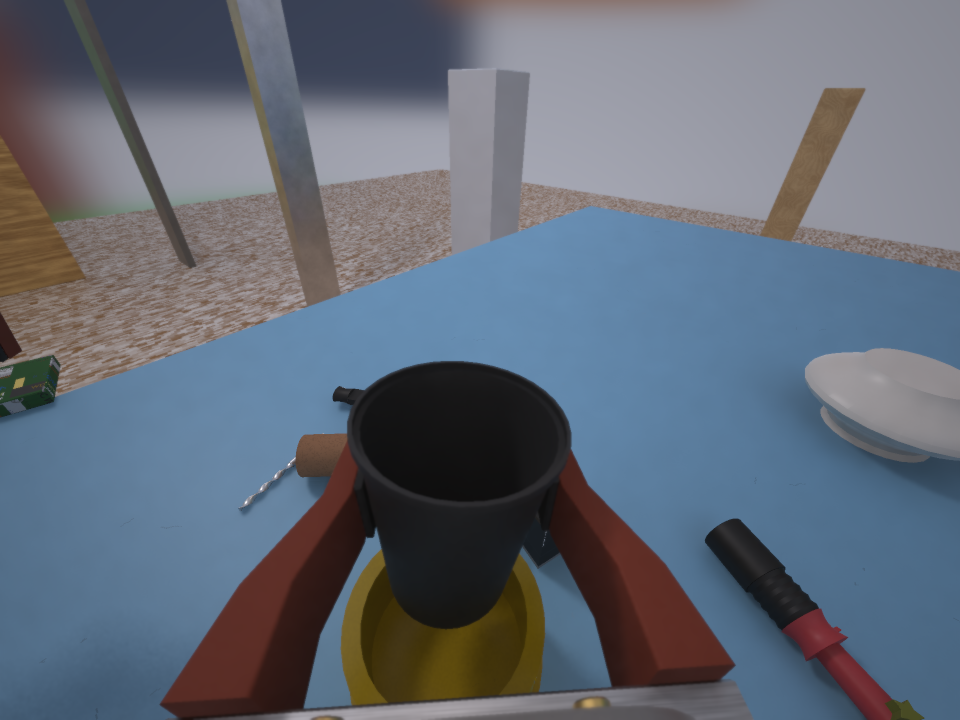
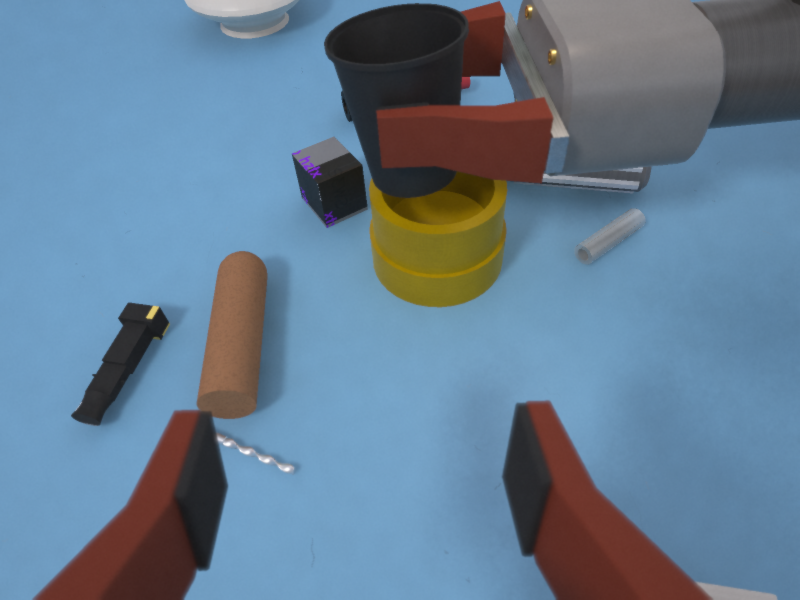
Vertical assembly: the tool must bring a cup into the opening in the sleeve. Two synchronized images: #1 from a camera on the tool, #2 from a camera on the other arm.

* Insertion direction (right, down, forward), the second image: [0.05, 0.63, 0.77]
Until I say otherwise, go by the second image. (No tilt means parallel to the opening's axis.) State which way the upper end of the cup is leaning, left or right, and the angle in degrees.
Left, 5.0 degrees
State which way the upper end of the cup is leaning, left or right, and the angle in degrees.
Left, 5.0 degrees
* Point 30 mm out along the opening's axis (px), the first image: [441, 558]
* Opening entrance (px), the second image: [437, 185]
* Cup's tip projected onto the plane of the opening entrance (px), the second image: [414, 186]
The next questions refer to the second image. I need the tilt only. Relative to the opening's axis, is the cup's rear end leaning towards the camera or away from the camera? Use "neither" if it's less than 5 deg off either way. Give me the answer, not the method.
neither
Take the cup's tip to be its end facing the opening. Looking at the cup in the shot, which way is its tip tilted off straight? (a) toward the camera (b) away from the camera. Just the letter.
a
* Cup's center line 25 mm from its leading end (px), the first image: [453, 510]
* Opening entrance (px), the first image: [445, 611]
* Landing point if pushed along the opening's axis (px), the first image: [449, 576]
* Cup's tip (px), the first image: [448, 564]
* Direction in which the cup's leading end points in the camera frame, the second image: [0.13, 0.68, 0.72]
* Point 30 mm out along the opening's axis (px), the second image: [438, 125]
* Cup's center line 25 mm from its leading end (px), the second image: [407, 117]
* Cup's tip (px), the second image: [414, 171]
